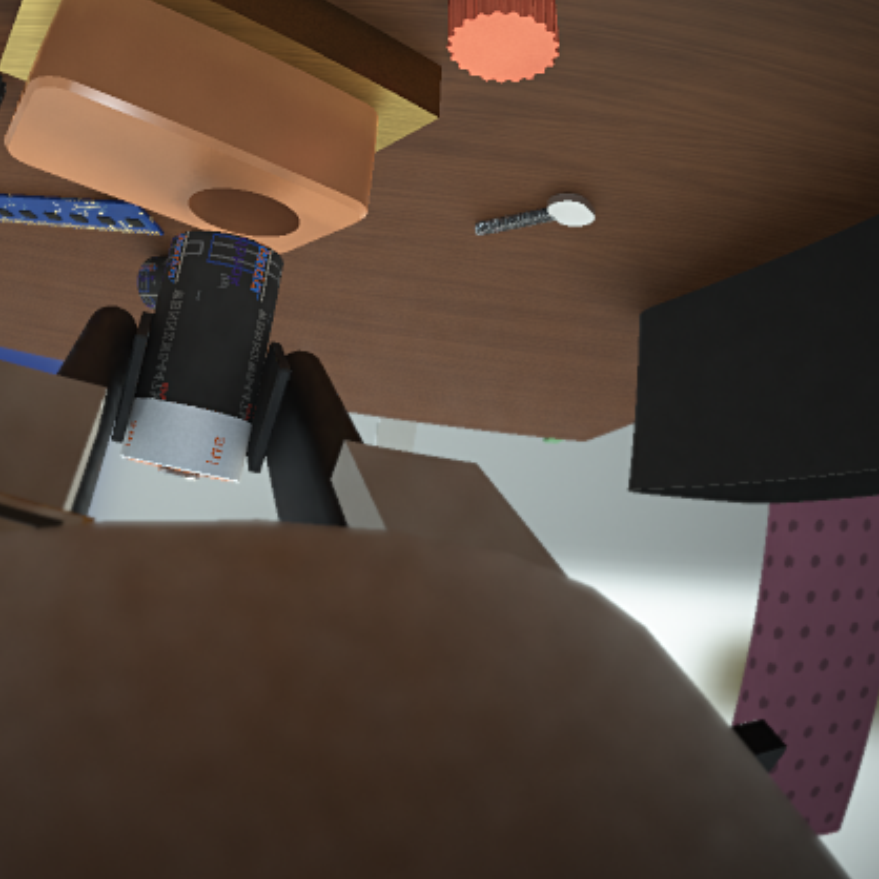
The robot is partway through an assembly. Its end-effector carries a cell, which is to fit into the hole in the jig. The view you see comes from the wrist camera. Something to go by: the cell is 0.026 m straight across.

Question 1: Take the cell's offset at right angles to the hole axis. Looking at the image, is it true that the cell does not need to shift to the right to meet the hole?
No
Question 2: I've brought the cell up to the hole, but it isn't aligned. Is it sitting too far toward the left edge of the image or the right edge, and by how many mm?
The left edge, 1.8 mm
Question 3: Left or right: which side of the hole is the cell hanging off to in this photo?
left
